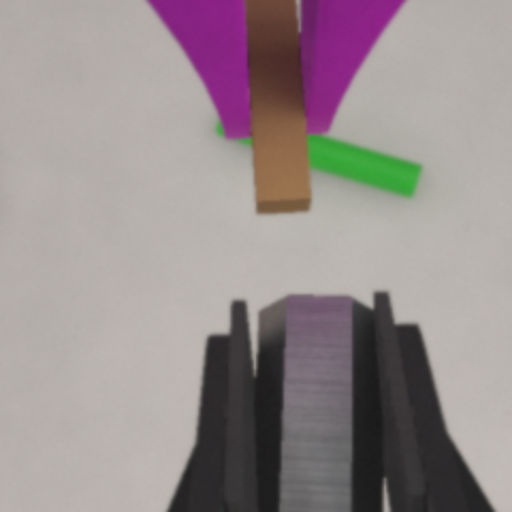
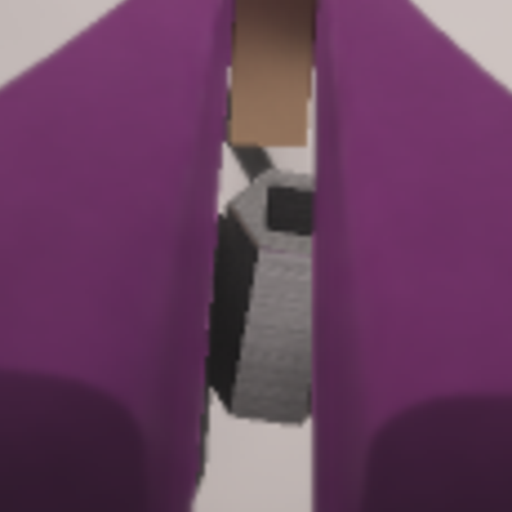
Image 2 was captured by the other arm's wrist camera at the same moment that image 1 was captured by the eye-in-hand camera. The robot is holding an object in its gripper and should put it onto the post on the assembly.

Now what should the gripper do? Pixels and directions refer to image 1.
Tilt the object's rear end 5° right and 9° away from the camera, pivoting on its leading end. Twist it 3° clockwise, as seen from its rear end. Move the object 0.3 cm left and 0.1 cm toward the camera. Then push it straight on.
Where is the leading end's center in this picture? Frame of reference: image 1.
(319, 310)
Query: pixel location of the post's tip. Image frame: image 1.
(283, 206)
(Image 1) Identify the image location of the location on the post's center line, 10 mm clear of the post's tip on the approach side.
(288, 291)
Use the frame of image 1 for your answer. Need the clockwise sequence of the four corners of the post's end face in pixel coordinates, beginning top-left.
(255, 201), (311, 198), (309, 211), (256, 215)
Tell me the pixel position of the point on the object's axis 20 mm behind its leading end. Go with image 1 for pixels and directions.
(316, 493)
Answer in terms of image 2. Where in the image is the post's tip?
(269, 119)
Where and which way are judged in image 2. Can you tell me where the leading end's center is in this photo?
(302, 211)
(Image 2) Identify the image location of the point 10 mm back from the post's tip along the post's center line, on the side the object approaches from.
(266, 199)
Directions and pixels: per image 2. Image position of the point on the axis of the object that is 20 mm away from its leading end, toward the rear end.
(272, 359)
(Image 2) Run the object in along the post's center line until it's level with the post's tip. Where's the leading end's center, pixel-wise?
(310, 116)
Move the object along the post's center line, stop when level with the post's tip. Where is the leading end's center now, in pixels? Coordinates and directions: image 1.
(312, 206)
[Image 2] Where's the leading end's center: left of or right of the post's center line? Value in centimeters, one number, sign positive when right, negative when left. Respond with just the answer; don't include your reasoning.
+0.3
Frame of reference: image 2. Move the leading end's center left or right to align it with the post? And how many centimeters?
Left, 0.3 cm
